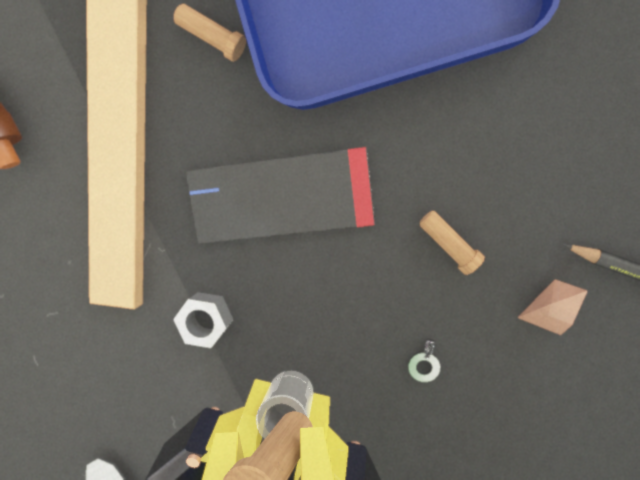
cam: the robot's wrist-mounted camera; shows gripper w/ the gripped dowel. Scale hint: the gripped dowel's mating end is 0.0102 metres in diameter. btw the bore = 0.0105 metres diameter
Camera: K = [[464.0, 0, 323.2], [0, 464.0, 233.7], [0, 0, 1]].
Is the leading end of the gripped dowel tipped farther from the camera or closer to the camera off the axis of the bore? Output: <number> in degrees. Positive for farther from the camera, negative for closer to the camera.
-4
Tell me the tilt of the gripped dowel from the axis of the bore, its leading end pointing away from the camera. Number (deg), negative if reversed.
-4
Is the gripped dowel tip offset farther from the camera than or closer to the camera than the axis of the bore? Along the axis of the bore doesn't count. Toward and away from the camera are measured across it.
closer
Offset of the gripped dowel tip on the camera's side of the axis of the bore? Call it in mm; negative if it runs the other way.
1.4
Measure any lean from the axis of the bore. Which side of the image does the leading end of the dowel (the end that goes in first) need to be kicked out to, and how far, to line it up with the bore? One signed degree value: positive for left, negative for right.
11°
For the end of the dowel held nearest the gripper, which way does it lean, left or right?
left
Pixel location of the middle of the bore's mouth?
(281, 421)
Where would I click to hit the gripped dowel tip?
(297, 427)
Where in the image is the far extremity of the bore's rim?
(277, 438)
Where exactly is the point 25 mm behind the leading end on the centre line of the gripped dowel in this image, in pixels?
(265, 472)
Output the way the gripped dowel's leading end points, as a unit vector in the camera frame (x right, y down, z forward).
[0.24, -0.02, 0.97]
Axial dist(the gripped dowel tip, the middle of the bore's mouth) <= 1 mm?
no
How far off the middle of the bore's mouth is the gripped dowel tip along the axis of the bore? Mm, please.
4.4 mm
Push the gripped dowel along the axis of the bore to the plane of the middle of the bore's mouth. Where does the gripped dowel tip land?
(298, 421)
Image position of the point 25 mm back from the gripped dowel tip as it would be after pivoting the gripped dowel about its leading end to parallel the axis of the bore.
(286, 473)
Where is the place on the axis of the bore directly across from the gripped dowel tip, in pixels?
(279, 427)
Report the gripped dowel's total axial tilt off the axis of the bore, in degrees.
11°
